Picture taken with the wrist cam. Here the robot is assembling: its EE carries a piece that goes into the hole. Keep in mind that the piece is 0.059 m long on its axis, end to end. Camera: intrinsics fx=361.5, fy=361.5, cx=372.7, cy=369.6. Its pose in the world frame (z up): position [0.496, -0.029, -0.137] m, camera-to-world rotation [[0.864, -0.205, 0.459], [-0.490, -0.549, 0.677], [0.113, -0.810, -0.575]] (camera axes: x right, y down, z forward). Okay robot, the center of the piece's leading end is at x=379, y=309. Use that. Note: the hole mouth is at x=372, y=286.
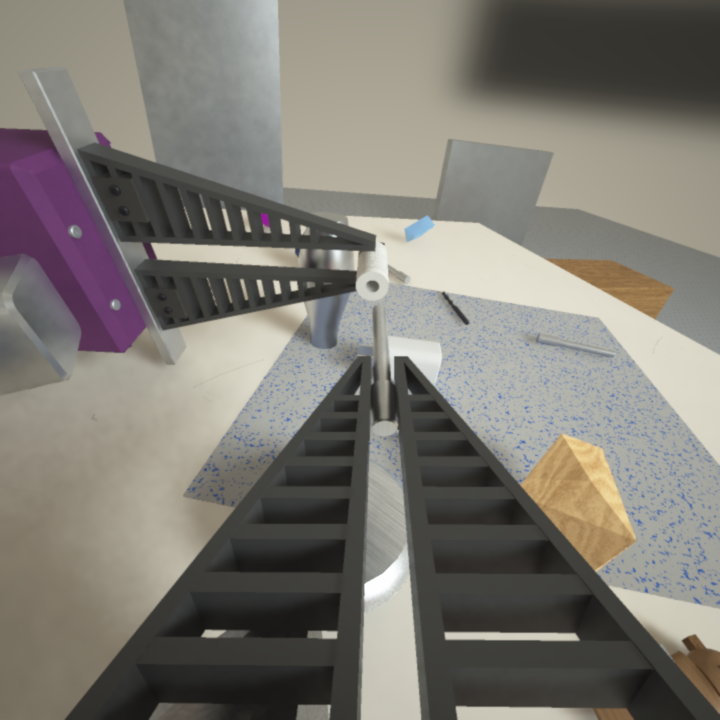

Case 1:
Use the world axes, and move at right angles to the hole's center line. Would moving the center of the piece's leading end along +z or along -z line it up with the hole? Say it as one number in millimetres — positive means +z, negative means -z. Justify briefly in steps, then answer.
Move right ≈ -2.8 mm, along [0.86, -0.49, 0.12]
Move to the far side ≈ -3.4 mm, along [0.18, 0.06, -0.98]
z: -2.8 × 0.12 + -3.4 × -0.98 = 3.0 mm
=> 3.0
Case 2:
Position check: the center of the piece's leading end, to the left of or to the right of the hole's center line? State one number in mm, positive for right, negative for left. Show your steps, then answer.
Tip at x=379, y=309, hole at x=372, y=286
Gap along the axis ≈ 11.9 mm
Pushed straight in, it lands at x=378, y=293
Its miss has a component of 6.6 px right
Scale that way ≈ 2.37 px/mm
Offset = 6.6 / 2.37 = 2.8 mm
=> 2.8
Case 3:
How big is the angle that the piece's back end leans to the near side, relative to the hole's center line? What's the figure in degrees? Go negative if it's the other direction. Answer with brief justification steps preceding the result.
Tip at x=379, y=309
50 mm back along its center line: x=383, y=403
If it were straight, that would be at x=381, y=404
The difference has a component of 0.7 px to the near side
At about 2.2 px/mm, that's 0.7 / 2.2 = 0.3 mm
Its back end leans asin(0.3 / 50) = 0° that way
=> 0
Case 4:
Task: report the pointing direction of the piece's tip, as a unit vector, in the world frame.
[0.46, 0.88, 0.13]
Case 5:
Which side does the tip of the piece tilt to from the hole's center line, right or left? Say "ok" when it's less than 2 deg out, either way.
ok
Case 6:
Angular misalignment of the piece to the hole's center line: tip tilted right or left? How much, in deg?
1 deg left
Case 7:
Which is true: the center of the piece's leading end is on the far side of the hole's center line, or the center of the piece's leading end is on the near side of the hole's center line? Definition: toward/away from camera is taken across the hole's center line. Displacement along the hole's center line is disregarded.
Far side
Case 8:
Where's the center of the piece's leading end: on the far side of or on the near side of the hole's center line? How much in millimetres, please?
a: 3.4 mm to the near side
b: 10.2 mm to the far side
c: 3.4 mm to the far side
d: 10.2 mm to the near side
c
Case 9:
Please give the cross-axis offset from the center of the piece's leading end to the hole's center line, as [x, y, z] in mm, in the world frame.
[-3.0, 1.1, 3.0]
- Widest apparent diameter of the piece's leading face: 11 px
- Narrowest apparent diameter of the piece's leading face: 9 px
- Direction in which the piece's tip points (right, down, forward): [-0.01, -0.68, 0.73]
